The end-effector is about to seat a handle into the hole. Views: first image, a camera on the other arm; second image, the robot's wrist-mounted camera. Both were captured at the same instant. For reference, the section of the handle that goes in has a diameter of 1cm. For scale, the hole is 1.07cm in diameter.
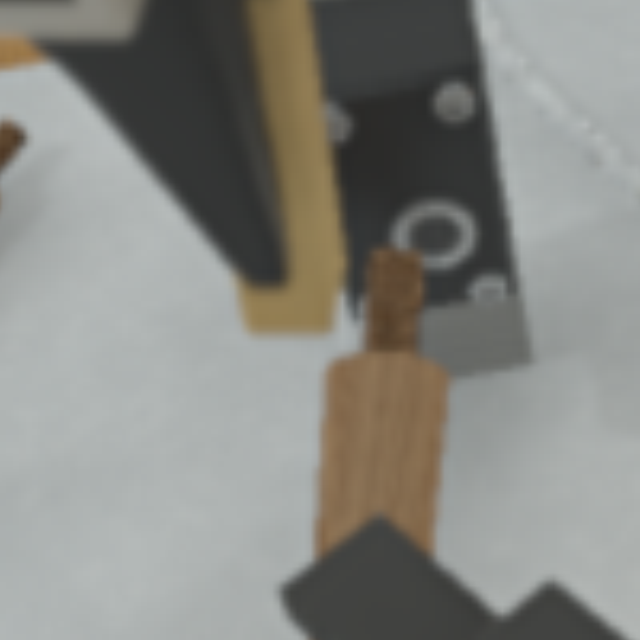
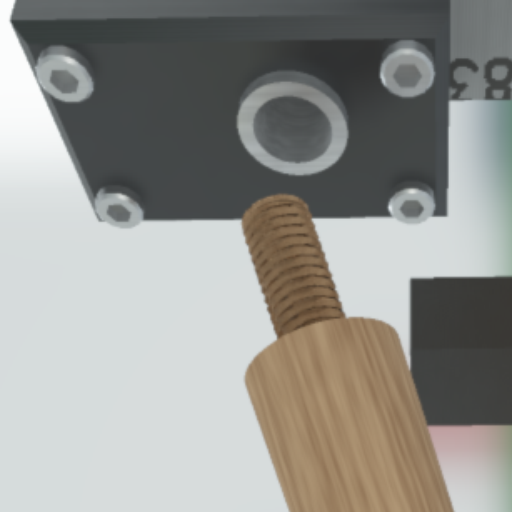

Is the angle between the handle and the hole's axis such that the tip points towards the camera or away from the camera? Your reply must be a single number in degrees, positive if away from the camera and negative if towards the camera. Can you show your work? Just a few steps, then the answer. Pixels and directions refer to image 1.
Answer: If it were straight, the handle would be seen about 41° from end-on
It's seen about 61° from end-on
Its rear end leans 61 - 41 = 20° away from the camera, so its tip points towards the camera
Final answer: -20

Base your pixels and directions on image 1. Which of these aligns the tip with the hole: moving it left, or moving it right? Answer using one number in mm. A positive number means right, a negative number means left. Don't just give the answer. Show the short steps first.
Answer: Tip at (397, 260), hole at (435, 236)
Gap along the axis ≈ 8.2 mm
Pushed straight in, it lands at (393, 230)
Its miss has a component of 40.3 px left
Scale that way ≈ 5.5 px/mm
Offset = 40.3 / 5.5 = 7.3 mm
Final answer: 7.3

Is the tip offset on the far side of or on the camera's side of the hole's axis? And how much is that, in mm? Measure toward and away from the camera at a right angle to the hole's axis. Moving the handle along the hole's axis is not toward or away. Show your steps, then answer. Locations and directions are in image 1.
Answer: Image 1: tip at (397, 260), hole at (435, 236)
Image 2: tip at (274, 216), hole at (292, 130)
Let g be the gap along the axis, d the offset away from image 1's camera, and s the offset to the right in image 1
s ≈ -7.3 mm
In image 1 it looks 3.3 mm out along the axis: 0.65 g + 0.76 d + 0.01 s = 3.3
In image 2 it looks -1.6 mm across the axis (right is positive): 0.99 d - 0.13 s = -1.6
Solving: g = 8.2 mm, d = -2.6 mm
Final answer: 2.6 mm to the camera's side

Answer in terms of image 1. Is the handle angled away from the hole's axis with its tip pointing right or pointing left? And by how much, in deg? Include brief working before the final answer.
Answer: Tip at (397, 260)
30 mm back along its center line: (384, 414)
If it were straight, that would be at (409, 379)
The difference has a component of 30.4 px left
At about 6.03 px/mm, that's 30.4 / 6.03 = 5.0 mm
Its rear end leans asin(5.0 / 30) = 10° that way, so its tip points right
Final answer: 10° right
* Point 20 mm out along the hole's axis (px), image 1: (445, 310)
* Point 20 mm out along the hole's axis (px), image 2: (284, 243)
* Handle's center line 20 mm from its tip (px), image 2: (316, 342)
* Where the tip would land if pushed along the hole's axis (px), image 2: (278, 173)
